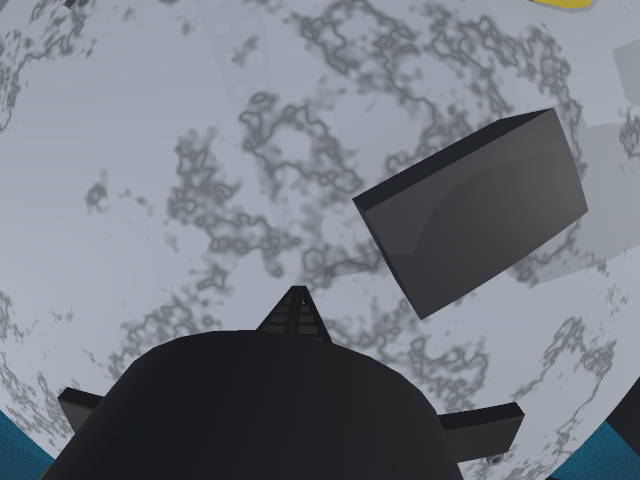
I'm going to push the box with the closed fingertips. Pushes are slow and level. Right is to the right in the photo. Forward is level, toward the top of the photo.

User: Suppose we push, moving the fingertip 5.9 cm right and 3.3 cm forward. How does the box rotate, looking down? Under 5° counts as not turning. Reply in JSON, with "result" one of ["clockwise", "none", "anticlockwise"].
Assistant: {"result": "none"}

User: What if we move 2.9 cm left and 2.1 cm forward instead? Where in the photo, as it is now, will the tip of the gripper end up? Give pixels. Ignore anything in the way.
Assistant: (235, 246)

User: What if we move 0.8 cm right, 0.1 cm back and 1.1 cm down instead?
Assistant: (317, 285)

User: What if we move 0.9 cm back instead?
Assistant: (299, 307)

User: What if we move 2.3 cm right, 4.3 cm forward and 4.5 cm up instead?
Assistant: (363, 209)
